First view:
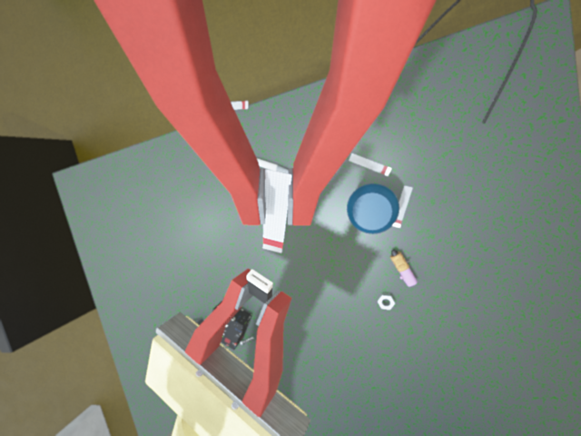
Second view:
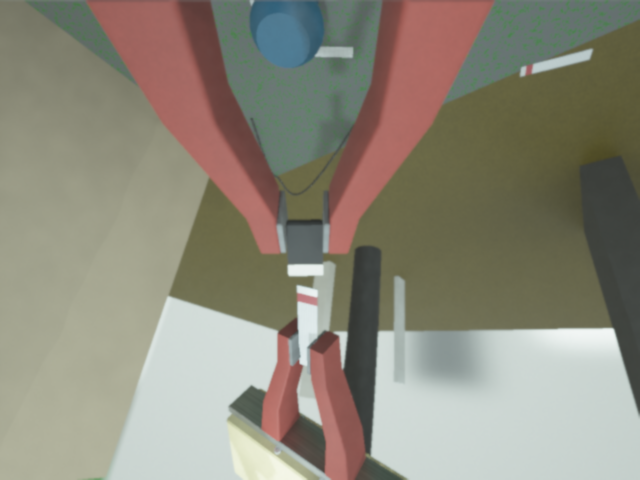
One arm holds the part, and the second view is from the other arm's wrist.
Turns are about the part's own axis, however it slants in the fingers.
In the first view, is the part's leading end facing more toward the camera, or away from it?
Away
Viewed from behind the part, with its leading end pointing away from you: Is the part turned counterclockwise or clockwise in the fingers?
Clockwise
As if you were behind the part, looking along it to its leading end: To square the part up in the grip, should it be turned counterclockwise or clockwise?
Counterclockwise
